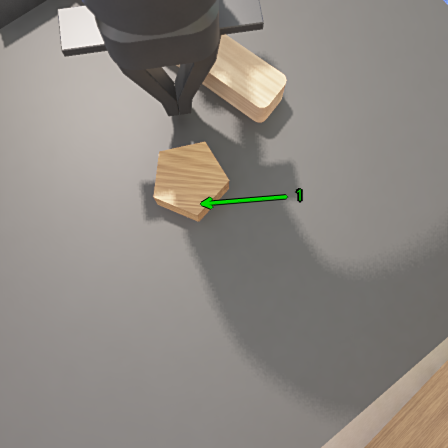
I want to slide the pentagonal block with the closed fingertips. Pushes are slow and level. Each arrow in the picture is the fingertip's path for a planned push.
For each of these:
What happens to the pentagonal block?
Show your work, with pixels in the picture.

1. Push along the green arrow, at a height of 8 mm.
Center of mass: [189, 181]
Path: [285, 196] to [202, 203]
Looking along the push, its line passes 15 mm left of the center of mass.
Pushing on the left turns it clockwise.
Answer: It slides, and turns clockwise by about 25° (seen from above).
